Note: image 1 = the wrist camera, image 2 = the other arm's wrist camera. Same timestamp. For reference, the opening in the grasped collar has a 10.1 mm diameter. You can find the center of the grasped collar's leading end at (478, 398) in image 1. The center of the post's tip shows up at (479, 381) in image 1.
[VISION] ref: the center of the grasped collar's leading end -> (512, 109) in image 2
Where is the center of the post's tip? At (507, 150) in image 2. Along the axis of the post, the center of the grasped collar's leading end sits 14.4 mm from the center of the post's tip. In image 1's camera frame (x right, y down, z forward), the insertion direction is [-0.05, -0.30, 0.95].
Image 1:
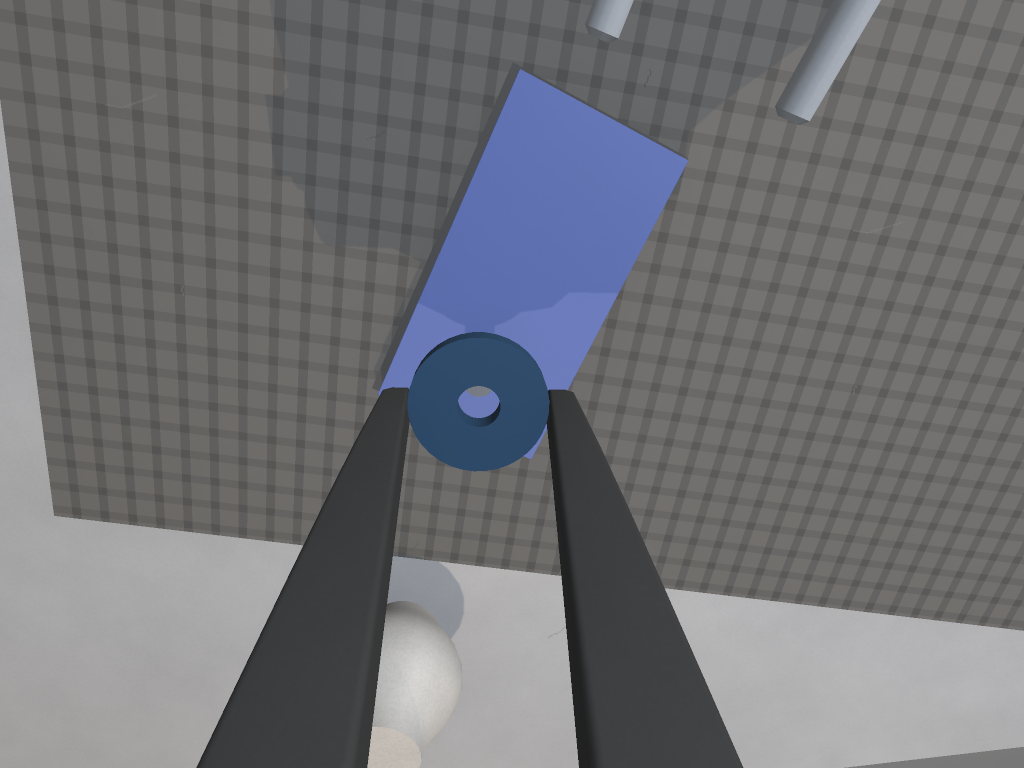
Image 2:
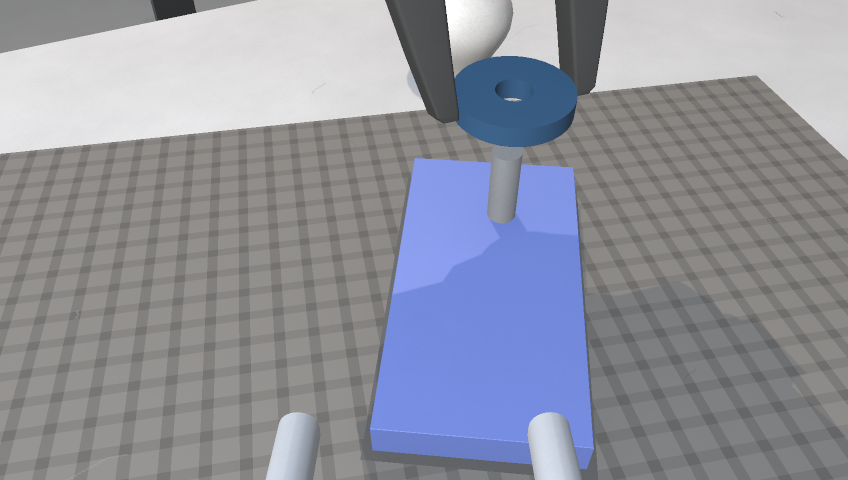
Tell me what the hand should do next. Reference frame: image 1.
It's lined up and straight, so guide it straight on.
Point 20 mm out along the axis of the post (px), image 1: (479, 406)
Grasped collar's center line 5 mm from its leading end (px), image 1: (478, 405)
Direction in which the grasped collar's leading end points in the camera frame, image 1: [-0.05, -0.30, 0.95]
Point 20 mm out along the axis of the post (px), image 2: (513, 91)
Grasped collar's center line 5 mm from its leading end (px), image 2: (513, 93)
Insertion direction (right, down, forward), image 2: [0.01, 0.69, 0.72]
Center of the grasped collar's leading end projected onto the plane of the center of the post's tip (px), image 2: (507, 151)
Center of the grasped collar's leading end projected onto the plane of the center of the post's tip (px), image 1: (478, 380)
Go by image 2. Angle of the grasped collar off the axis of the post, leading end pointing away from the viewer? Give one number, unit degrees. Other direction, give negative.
0
